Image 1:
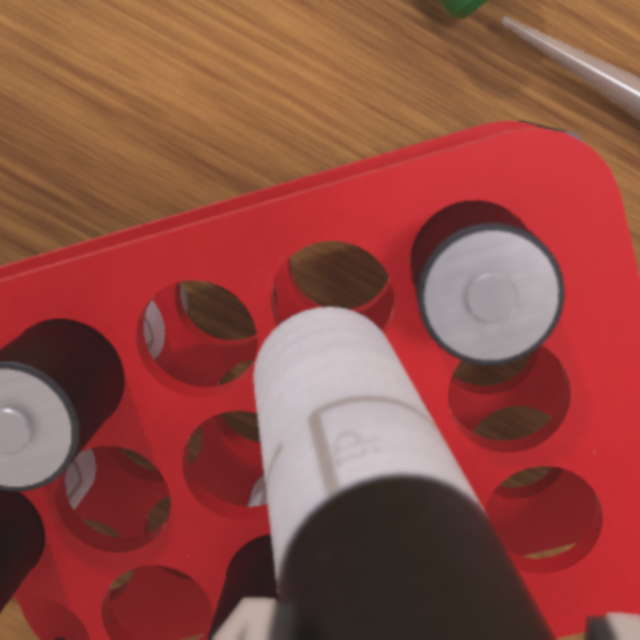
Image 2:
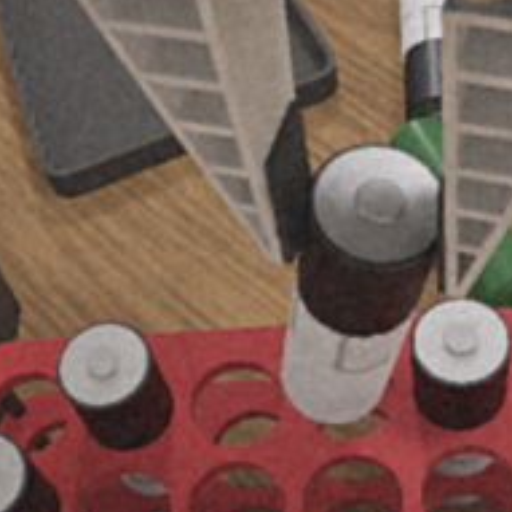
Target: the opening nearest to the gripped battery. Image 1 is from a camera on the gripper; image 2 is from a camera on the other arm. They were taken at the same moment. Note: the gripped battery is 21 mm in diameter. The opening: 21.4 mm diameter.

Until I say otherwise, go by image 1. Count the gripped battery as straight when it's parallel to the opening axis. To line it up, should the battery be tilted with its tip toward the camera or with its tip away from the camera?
Tilt it 1.5° with its tip away from the camera.
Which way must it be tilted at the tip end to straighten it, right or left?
right
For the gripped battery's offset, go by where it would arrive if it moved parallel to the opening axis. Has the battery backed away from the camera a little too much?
Yes
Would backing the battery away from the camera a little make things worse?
Yes
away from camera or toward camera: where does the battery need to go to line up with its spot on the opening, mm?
toward camera, 5.2 mm
